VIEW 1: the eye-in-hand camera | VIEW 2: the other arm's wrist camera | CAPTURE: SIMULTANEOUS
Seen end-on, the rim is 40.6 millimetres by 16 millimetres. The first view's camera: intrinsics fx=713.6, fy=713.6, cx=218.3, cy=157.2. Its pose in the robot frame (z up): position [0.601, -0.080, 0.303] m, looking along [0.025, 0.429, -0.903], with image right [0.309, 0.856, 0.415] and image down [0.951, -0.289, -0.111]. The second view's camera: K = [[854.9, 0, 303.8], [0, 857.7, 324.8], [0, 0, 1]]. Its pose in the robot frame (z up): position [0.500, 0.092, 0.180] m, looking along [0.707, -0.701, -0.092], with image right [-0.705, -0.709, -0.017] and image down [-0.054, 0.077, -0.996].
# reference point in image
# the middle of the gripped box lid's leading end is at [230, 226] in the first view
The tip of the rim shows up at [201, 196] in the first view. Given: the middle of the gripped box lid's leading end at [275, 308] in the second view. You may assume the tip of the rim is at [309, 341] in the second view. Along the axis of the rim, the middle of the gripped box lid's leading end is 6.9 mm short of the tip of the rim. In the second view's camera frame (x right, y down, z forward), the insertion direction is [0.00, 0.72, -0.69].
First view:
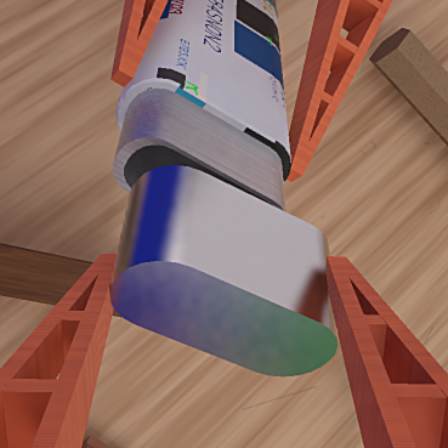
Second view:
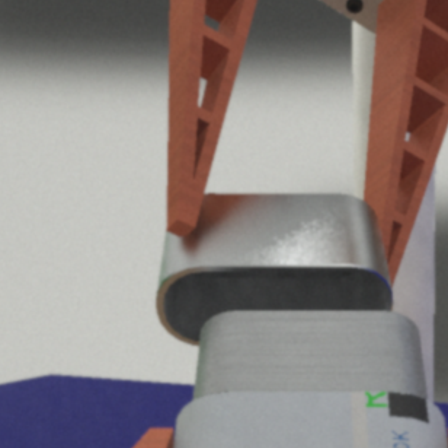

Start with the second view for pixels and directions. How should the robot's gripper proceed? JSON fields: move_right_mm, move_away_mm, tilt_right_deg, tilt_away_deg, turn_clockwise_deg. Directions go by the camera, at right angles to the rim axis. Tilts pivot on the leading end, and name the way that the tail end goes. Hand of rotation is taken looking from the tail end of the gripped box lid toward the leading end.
{"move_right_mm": 6.6, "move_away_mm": 1.6, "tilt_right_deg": 2, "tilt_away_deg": -6, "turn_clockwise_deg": 2}

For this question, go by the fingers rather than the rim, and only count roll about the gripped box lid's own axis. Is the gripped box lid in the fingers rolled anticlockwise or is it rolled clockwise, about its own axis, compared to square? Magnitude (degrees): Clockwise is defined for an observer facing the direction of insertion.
31.4° clockwise

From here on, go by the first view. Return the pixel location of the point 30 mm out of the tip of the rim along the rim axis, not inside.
[193, 301]

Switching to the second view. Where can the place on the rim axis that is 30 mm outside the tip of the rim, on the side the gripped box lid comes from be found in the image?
[309, 235]

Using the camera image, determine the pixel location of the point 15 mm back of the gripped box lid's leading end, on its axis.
[274, 260]

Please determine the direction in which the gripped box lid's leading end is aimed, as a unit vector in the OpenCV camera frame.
[0.04, 0.65, -0.76]

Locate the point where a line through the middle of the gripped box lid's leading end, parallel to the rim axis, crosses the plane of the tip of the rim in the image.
[274, 334]

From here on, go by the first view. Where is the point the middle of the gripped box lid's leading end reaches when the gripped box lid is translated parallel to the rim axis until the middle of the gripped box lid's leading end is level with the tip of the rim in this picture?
[231, 205]

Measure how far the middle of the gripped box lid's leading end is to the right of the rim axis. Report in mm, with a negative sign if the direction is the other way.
6

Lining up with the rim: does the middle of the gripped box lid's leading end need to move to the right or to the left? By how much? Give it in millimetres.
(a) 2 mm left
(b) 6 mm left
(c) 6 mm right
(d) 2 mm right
b

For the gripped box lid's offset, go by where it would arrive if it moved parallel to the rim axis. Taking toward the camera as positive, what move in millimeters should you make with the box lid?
2 mm

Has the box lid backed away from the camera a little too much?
Yes
